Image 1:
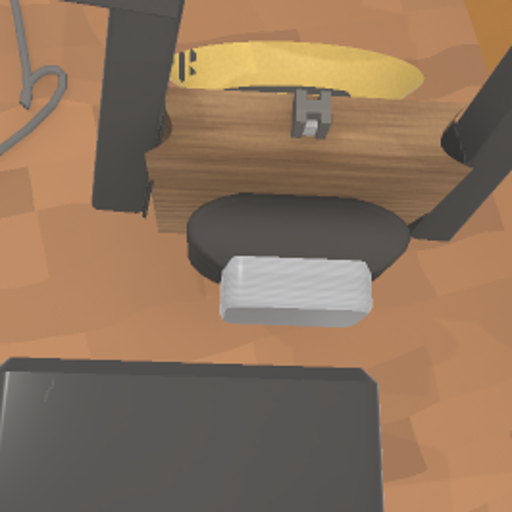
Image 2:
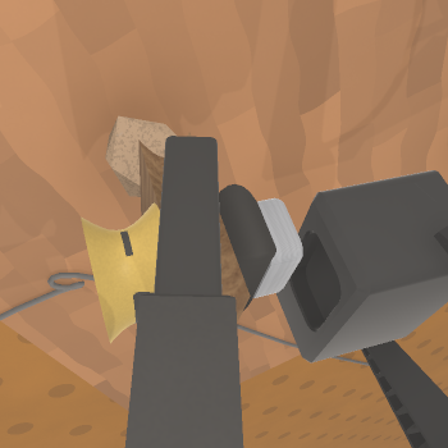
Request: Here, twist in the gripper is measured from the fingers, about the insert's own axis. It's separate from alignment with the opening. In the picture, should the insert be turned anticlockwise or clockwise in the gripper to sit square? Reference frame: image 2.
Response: anticlockwise
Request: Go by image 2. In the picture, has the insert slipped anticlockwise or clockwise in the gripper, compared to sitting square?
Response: clockwise
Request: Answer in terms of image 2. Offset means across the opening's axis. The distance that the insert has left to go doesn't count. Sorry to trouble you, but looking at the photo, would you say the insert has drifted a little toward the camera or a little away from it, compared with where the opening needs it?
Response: toward
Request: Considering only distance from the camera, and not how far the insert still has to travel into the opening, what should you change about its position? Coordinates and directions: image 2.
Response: Move it farther from the camera
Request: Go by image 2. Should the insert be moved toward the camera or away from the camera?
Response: away from the camera
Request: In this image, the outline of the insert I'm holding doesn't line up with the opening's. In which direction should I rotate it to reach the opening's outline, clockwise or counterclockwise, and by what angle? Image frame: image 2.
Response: Counterclockwise, 4°.
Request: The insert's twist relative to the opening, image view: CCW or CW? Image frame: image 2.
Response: CW
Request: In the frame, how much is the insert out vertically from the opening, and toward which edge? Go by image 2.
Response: 13.1 mm, toward the top edge
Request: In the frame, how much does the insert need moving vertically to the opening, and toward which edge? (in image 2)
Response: 13.1 mm, toward the bottom edge
